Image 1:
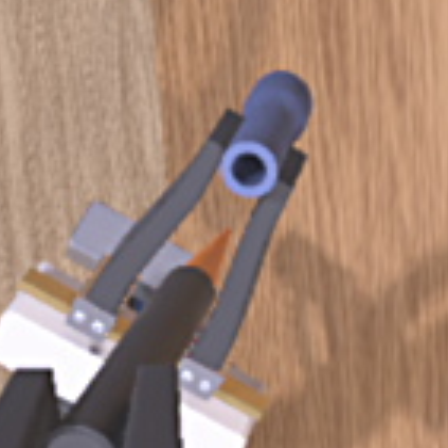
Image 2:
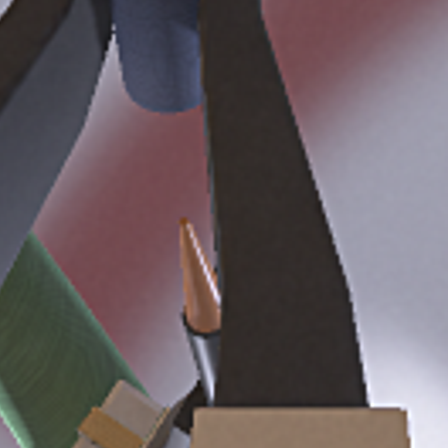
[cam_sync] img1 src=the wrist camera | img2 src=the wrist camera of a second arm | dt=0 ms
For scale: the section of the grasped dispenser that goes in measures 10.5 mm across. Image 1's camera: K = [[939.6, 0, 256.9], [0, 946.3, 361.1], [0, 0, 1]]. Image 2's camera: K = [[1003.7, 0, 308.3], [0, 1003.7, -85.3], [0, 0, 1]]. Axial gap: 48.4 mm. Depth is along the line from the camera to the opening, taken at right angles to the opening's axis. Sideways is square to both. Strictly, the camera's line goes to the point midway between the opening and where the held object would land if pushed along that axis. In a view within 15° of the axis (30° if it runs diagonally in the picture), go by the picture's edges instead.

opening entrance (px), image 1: (248, 170)
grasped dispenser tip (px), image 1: (227, 231)
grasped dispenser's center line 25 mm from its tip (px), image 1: (205, 265)
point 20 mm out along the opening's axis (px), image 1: (237, 192)
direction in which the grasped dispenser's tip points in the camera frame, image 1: [0.19, -0.45, 0.87]
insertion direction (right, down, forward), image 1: [0.15, -0.50, 0.85]
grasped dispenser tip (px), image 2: (183, 221)
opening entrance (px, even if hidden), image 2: (173, 74)
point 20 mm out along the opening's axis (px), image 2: (182, 142)
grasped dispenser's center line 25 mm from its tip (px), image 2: (199, 279)
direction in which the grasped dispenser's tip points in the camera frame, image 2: [-0.06, -0.74, -0.67]
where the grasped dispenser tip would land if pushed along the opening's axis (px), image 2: (162, 70)
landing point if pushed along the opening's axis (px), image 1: (255, 171)
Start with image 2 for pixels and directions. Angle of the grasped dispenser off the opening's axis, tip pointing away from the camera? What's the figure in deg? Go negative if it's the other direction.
-1
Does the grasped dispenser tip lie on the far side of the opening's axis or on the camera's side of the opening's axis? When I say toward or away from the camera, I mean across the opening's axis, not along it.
far side
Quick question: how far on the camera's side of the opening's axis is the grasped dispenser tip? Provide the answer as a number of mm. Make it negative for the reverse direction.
-1.3
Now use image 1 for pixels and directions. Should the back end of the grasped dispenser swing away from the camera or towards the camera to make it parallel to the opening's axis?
away
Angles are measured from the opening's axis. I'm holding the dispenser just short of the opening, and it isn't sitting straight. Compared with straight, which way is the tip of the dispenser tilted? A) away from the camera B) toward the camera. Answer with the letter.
A
